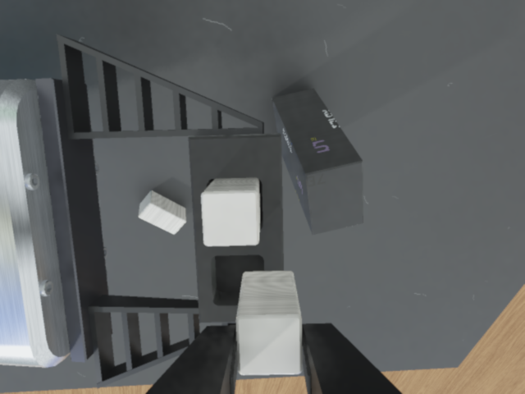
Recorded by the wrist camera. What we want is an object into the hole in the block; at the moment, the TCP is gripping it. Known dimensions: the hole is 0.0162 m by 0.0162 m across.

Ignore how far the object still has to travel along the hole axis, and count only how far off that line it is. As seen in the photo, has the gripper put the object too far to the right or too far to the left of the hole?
It has put it too far to the right.

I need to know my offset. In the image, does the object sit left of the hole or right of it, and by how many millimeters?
Right of it, 9.3 mm

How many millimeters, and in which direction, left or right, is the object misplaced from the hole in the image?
9.3 mm, right
